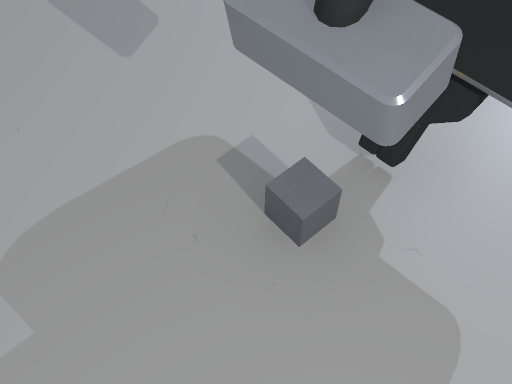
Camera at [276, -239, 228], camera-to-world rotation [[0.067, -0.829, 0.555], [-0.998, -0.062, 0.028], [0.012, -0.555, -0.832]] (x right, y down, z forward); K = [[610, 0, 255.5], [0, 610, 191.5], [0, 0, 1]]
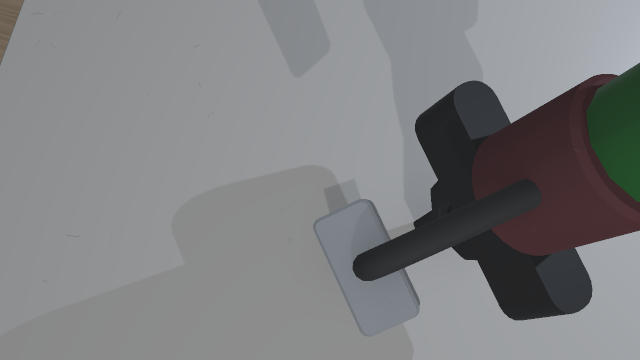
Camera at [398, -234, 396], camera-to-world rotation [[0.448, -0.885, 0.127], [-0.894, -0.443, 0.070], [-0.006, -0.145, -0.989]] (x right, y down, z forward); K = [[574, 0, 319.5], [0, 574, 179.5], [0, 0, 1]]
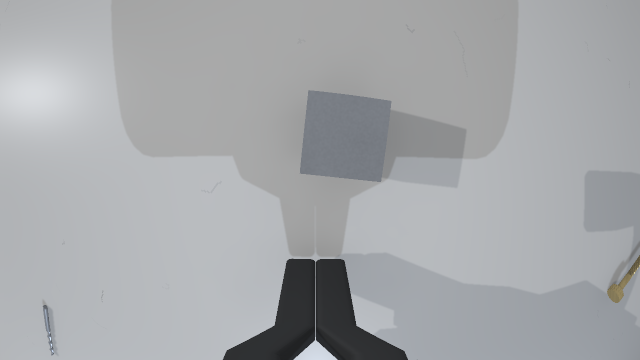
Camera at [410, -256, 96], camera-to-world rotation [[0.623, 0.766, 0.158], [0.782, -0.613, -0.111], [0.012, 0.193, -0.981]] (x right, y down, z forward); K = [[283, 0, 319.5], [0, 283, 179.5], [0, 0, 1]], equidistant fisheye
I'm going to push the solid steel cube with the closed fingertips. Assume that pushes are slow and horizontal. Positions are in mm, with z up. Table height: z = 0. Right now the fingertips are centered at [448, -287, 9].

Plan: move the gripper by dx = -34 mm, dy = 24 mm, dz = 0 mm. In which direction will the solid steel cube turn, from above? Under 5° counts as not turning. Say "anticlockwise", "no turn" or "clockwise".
clockwise

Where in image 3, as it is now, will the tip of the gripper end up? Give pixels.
[308, 151]

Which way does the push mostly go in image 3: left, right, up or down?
up

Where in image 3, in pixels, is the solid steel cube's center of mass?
[342, 135]
